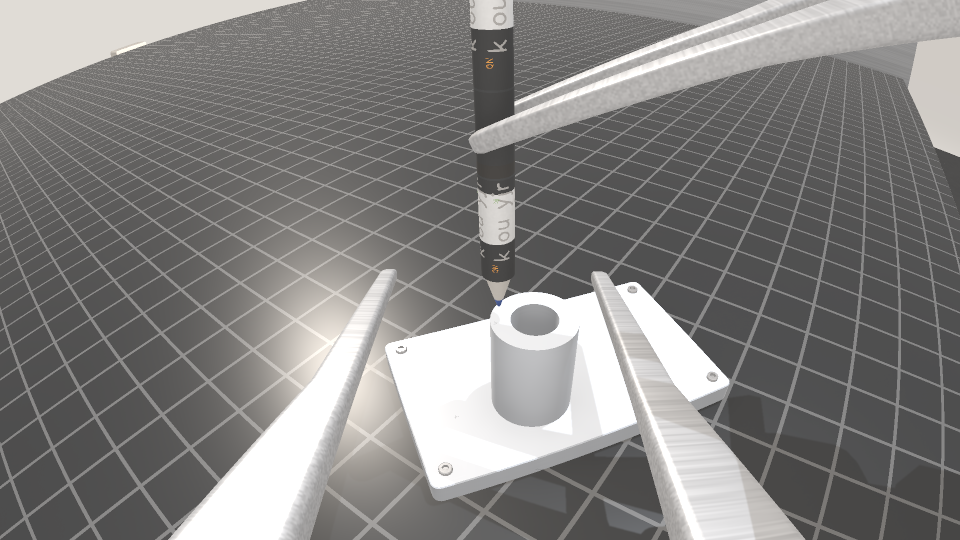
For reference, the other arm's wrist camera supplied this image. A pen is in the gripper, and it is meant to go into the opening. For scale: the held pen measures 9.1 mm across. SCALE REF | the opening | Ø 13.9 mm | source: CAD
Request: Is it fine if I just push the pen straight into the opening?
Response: Not yet. Shift the pen 10 mm right and 2 mm to the near side. Then slide it straight in.

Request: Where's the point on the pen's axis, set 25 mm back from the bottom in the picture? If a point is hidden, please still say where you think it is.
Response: (497, 229)

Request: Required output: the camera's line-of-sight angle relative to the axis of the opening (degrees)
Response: 50

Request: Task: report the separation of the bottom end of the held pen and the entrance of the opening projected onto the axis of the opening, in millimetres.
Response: 3

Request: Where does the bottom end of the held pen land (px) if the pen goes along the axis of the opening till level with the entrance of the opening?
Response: (498, 313)

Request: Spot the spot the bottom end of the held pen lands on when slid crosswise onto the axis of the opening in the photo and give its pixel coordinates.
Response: (535, 311)

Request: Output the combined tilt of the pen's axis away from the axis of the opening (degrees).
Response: 1
